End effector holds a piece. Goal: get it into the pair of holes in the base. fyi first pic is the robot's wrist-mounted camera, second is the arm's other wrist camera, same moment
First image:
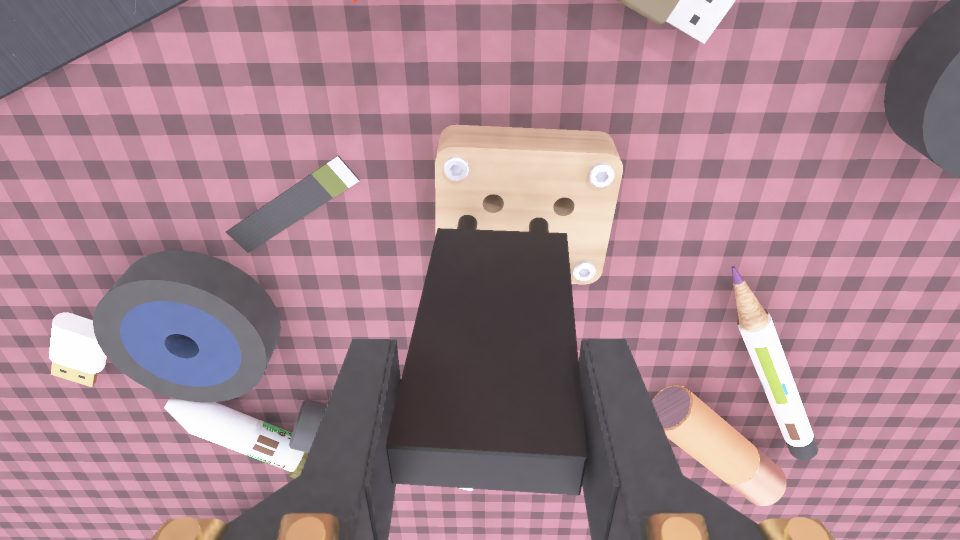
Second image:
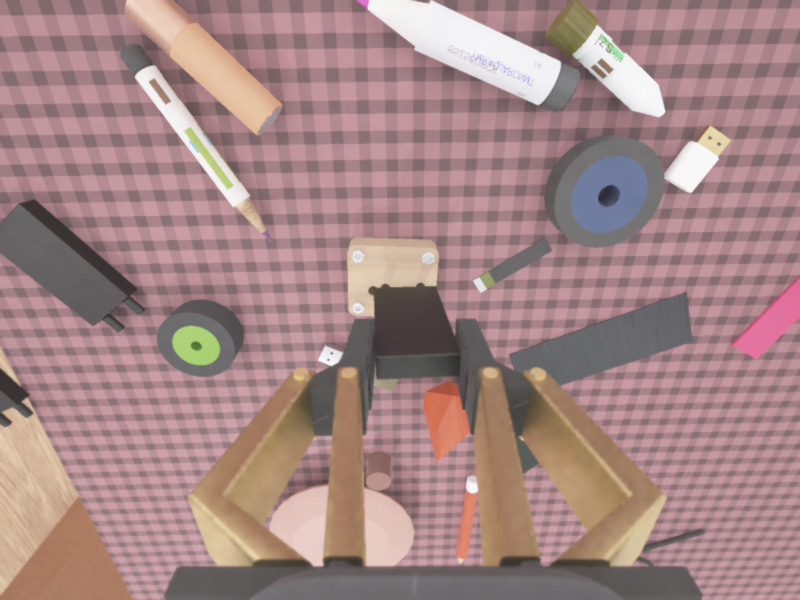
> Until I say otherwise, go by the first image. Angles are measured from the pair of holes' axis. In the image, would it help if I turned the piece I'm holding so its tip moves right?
No
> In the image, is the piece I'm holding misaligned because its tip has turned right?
Yes
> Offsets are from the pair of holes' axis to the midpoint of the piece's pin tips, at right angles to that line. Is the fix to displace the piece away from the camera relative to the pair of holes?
No
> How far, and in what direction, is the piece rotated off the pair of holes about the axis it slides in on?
2 degrees counterclockwise
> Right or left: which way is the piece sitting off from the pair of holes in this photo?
left
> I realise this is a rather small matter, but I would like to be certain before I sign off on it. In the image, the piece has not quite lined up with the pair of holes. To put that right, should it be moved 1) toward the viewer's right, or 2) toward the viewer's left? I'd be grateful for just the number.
1
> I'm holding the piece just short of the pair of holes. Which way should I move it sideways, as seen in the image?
Right.
